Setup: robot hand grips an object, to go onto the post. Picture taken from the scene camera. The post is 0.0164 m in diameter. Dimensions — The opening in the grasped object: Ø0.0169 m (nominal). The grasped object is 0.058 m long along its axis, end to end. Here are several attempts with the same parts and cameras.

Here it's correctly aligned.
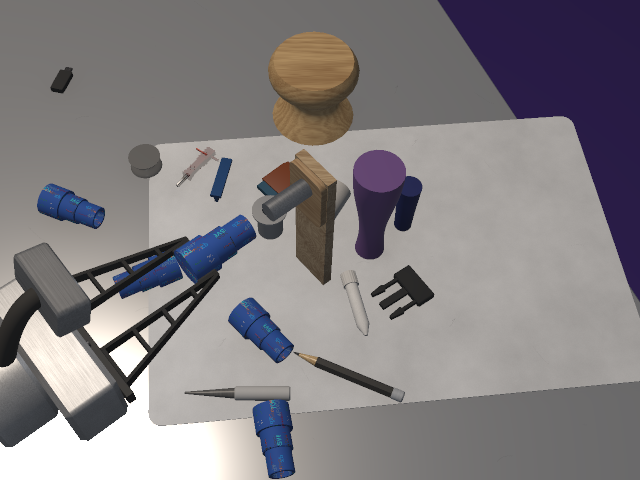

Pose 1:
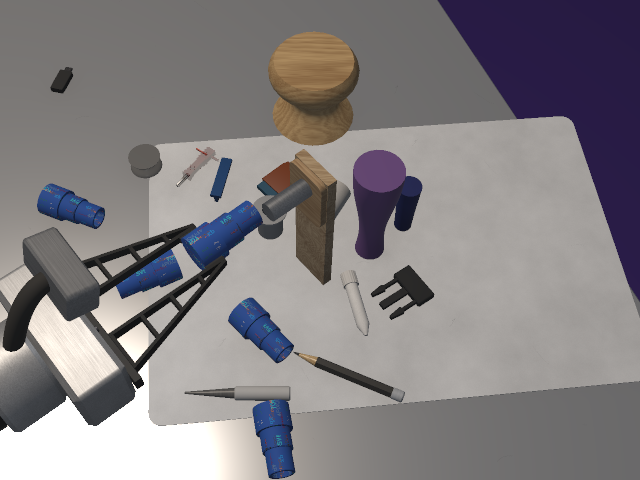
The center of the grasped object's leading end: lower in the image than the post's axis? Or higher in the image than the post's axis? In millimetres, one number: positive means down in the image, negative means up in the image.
-6.5
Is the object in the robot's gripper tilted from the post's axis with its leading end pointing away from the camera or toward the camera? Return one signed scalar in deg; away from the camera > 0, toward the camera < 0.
-2
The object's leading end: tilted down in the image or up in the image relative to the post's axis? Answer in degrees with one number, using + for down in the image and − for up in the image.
-2

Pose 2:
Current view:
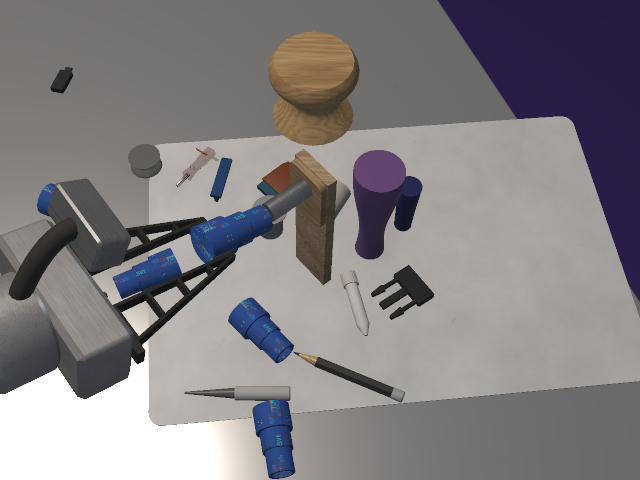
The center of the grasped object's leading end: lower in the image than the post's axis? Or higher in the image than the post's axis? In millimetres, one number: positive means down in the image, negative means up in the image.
1.8
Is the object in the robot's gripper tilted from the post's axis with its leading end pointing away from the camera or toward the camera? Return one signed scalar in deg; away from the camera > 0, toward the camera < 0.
12
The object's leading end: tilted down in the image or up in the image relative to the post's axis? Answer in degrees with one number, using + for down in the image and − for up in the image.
9

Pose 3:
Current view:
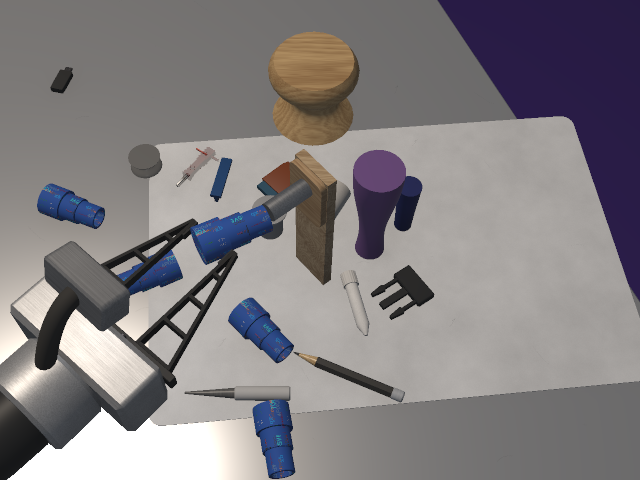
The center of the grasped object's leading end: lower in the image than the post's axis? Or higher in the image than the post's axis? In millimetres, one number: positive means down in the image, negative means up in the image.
2.9
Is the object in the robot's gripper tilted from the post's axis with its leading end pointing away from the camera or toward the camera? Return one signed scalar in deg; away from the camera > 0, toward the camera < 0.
-6
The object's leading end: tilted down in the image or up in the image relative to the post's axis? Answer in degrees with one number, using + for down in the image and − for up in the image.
11

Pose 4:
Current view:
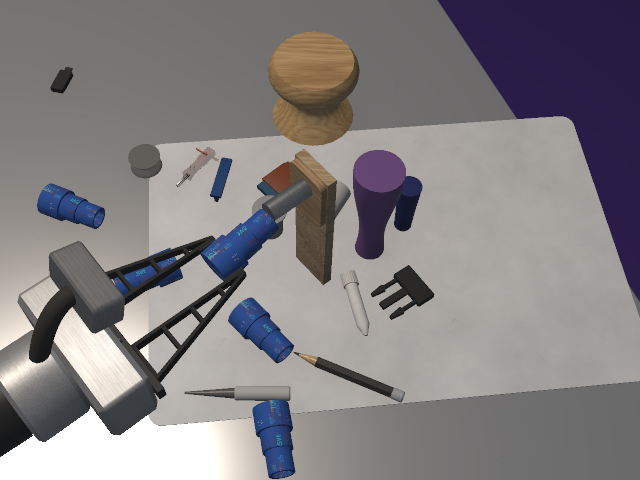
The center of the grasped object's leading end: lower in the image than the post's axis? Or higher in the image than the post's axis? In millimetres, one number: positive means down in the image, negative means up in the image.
4.8
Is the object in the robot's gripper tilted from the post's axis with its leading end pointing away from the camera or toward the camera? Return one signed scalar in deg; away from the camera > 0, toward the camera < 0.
-6
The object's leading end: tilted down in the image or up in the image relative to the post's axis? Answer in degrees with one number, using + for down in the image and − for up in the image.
-7

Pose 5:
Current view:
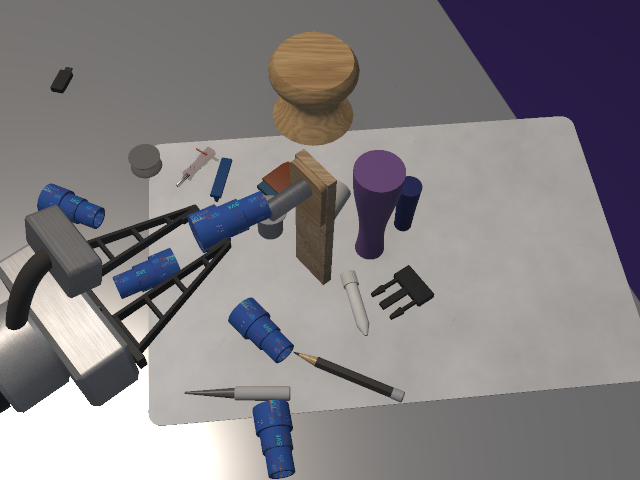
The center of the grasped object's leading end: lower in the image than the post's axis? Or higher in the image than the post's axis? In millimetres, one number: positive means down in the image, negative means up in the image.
-6.7
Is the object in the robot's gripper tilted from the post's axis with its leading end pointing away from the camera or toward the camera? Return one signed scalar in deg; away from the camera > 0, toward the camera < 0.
-7
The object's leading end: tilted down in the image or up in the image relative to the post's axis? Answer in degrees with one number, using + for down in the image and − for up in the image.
10

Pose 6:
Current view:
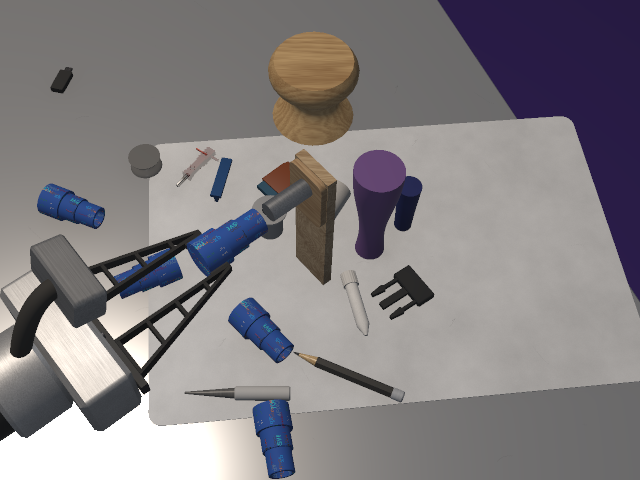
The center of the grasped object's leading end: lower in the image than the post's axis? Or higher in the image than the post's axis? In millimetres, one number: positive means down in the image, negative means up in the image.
1.2
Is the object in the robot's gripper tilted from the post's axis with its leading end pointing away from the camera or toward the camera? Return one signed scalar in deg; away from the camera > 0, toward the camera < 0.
1
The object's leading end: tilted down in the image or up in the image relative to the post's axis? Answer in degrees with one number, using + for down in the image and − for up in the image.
0

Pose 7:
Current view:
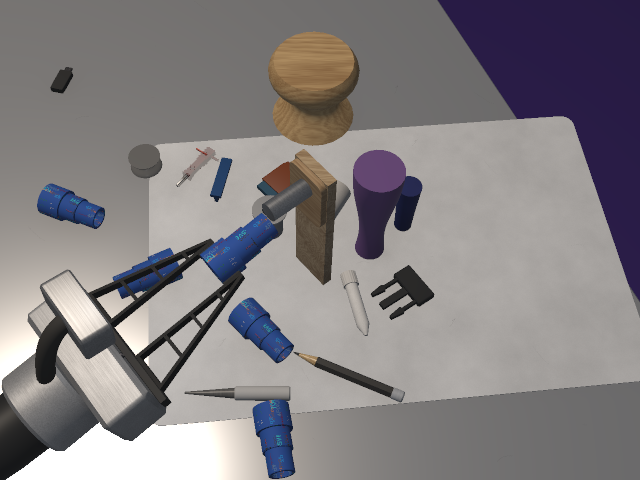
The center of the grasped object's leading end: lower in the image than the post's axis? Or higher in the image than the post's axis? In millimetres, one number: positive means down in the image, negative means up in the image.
8.0
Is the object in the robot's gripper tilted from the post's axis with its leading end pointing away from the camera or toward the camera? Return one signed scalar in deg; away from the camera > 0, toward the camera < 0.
-10
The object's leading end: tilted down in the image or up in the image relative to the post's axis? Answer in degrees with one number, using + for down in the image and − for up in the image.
-5
